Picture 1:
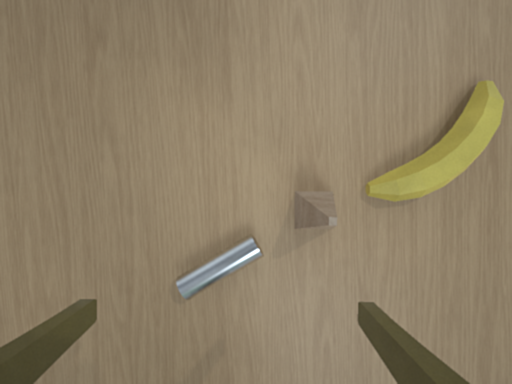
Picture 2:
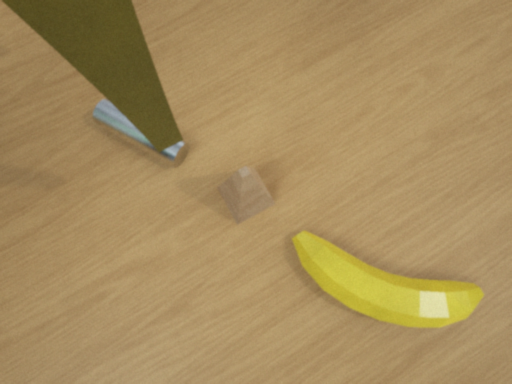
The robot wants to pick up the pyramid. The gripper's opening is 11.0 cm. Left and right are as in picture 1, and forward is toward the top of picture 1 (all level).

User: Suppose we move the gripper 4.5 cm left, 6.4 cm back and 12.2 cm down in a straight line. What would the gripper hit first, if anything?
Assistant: Nothing
